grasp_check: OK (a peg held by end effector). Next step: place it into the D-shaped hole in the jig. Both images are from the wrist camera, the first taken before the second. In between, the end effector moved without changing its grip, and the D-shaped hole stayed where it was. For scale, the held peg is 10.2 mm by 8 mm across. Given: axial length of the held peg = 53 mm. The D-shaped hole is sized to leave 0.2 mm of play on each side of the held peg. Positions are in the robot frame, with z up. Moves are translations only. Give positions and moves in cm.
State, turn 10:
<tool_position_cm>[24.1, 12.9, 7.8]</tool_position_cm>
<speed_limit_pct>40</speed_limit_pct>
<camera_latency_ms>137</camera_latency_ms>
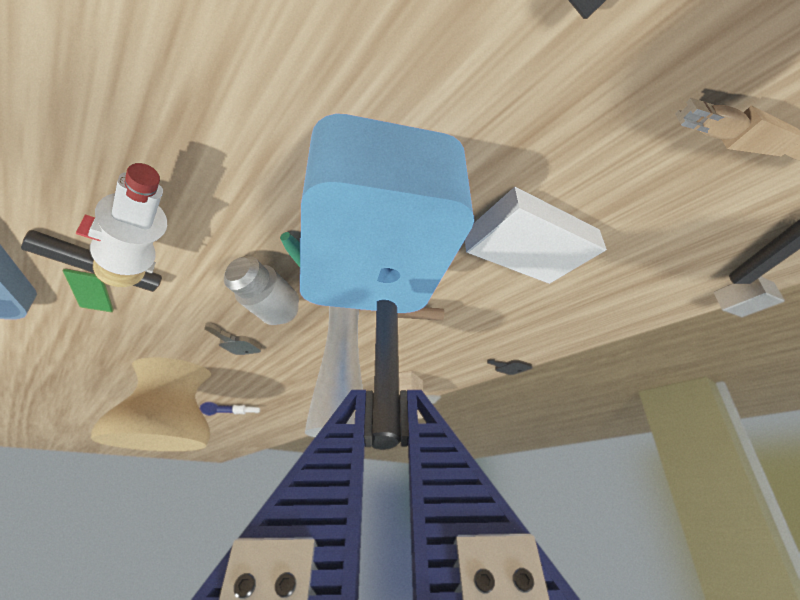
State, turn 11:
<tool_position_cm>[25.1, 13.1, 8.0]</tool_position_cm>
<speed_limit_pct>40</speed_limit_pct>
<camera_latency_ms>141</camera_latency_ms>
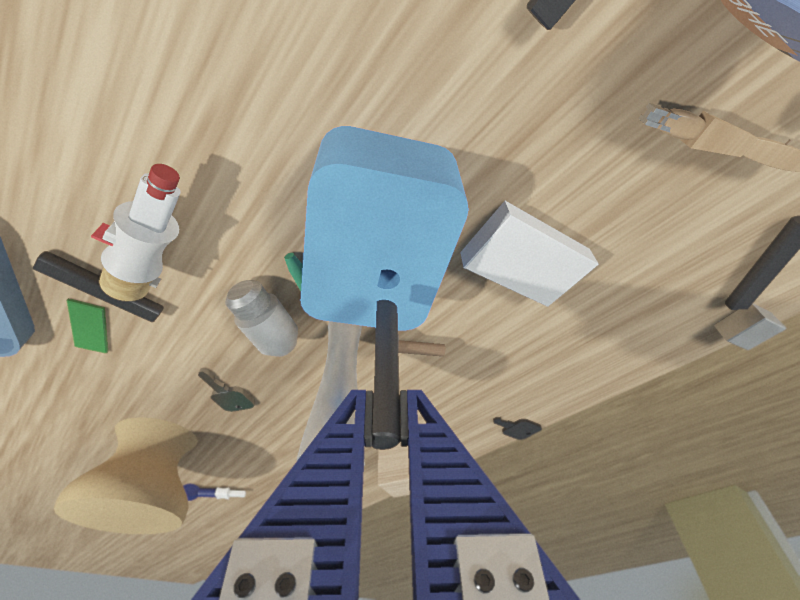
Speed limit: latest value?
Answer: 40%

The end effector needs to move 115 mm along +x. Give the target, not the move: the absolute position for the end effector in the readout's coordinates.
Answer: [36.6, 13.1, 8.0]
